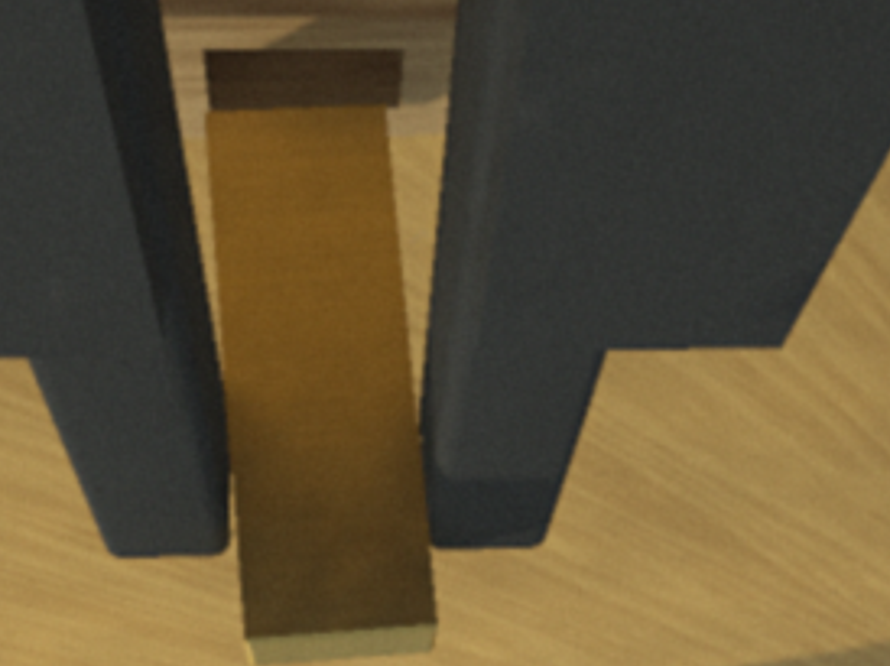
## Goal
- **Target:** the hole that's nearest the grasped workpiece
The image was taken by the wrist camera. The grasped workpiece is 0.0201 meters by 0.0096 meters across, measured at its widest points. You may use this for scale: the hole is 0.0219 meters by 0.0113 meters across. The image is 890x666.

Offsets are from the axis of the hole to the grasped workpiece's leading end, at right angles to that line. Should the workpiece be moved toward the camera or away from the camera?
toward the camera

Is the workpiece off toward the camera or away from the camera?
away from the camera

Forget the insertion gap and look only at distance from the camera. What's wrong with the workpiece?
Too far from the camera.

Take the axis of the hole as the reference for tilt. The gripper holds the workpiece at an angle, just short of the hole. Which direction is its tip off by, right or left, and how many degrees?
Left, 2 degrees

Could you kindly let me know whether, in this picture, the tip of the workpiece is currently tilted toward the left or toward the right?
The tip is tilted toward the left.

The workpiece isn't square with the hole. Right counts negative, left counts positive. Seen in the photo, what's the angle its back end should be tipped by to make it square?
2°

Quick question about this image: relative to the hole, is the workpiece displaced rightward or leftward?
It's displaced leftward.
